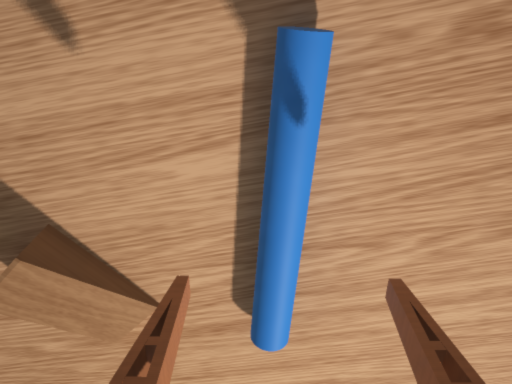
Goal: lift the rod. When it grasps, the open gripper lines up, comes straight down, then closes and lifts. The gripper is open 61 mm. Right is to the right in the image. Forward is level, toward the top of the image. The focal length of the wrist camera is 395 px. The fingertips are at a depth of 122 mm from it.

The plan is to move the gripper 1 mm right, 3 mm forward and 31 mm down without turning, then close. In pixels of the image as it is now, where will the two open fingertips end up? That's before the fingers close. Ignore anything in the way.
(206, 227) and (368, 228)

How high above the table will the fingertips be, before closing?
25 mm

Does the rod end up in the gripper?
No

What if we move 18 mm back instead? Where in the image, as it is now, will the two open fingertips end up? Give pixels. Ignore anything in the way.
(193, 328) and (378, 331)
